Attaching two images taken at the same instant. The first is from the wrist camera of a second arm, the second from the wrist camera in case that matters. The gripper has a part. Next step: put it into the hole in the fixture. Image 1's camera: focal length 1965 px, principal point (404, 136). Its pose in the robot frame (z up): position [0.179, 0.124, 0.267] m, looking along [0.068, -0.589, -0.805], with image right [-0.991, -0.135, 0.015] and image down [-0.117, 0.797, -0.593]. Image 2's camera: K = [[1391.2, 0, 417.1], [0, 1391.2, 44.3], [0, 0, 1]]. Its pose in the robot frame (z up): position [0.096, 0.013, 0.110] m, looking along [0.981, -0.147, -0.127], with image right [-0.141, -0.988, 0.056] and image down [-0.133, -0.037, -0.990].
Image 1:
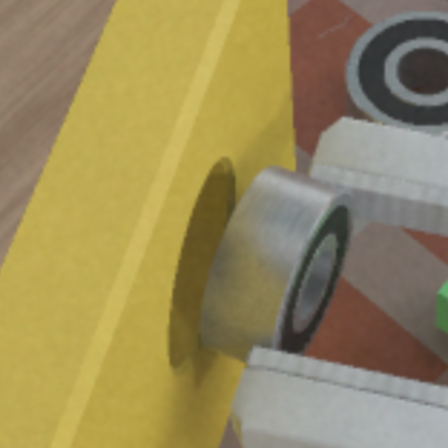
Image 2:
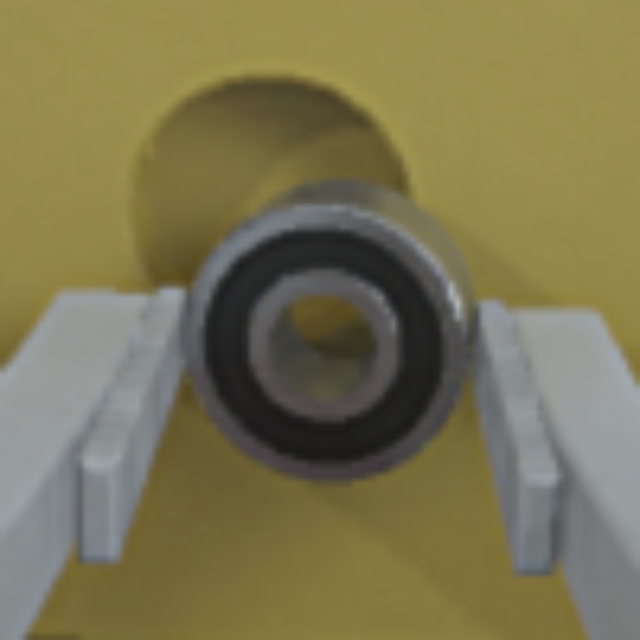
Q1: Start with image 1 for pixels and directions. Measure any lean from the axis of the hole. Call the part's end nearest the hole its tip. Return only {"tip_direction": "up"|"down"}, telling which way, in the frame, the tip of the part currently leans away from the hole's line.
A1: {"tip_direction": "up"}
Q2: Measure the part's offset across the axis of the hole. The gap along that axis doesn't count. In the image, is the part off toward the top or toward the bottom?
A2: Top
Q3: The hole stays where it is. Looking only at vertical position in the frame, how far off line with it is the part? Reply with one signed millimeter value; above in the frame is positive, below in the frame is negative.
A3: +2 mm
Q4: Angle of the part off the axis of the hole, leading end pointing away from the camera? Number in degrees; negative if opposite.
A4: +4.5
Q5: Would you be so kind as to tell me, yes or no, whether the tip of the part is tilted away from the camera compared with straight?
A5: Yes
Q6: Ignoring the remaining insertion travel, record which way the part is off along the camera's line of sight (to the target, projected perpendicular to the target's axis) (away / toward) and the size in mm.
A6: Away, 10 mm
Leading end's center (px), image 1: (243, 257)
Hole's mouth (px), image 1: (203, 266)
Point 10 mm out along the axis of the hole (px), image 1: (288, 284)
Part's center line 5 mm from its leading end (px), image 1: (282, 271)
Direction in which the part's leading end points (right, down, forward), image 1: [-0.92, -0.32, 0.21]
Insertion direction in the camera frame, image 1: [-0.97, -0.20, 0.13]
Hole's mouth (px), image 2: (268, 216)
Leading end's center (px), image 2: (342, 310)
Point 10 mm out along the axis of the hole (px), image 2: (261, 247)
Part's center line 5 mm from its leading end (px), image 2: (332, 329)
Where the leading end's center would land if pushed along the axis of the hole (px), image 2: (342, 301)
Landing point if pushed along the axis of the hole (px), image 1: (224, 253)
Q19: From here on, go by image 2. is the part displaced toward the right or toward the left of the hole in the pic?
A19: toward the right
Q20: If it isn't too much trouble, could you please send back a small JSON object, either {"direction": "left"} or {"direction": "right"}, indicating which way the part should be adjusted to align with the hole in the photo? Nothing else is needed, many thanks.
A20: {"direction": "left"}
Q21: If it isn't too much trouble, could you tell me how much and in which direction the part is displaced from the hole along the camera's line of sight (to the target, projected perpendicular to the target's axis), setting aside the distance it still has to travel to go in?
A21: 7 mm away from the camera
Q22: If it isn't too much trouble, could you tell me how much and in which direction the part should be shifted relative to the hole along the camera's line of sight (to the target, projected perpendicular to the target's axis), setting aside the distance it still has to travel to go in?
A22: 7 mm toward the camera
